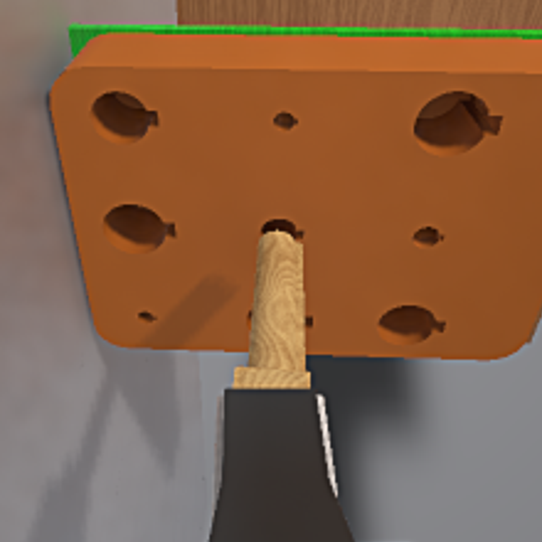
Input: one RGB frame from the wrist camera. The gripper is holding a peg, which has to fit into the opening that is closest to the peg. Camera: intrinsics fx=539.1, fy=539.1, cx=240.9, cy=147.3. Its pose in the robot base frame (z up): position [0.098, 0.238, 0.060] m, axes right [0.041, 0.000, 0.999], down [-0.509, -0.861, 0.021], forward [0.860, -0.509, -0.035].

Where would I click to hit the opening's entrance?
(278, 233)
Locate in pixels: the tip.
(277, 245)
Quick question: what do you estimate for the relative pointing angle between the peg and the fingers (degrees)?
5°
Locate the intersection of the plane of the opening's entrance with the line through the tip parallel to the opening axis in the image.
(276, 226)
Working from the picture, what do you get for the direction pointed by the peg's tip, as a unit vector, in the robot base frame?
[1.00, 0.00, 0.04]
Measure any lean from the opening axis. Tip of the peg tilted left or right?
Right
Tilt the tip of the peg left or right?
Left
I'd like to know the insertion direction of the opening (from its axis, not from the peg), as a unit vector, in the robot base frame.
[1.00, 0.00, 0.00]
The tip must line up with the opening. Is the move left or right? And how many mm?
right, 0.7 mm
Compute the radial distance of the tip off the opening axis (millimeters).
3.2 mm
